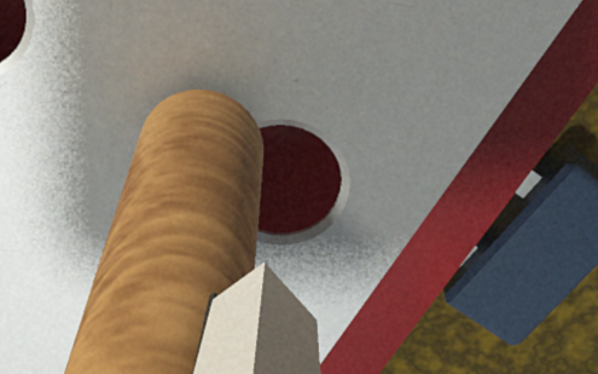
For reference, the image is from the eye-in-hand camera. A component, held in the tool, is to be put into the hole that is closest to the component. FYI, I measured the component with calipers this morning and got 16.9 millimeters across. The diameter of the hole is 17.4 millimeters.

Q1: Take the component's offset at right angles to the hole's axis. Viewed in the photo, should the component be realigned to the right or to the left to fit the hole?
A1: Right
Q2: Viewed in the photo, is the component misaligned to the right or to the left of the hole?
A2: Left
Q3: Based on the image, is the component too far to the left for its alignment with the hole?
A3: Yes
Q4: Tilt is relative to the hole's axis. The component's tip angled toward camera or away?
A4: away
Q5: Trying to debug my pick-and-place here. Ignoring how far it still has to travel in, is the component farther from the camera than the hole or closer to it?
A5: Closer
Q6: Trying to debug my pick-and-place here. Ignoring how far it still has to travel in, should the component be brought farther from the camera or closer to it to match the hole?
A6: Farther
